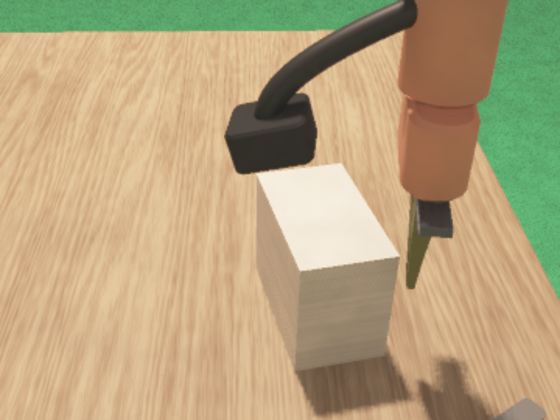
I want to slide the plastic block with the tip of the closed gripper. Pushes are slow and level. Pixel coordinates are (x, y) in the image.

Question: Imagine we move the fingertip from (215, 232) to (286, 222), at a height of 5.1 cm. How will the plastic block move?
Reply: It slides, and turns clockwise by about 20° (seen from above).
